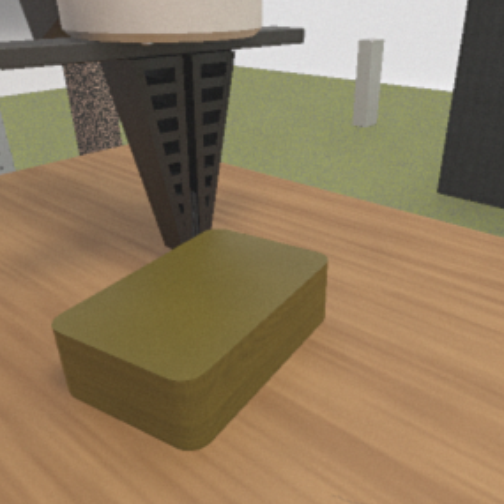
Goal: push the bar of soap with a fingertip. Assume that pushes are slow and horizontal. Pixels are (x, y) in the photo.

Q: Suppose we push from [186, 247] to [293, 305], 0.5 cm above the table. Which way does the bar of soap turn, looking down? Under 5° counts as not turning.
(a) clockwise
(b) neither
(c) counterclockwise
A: a
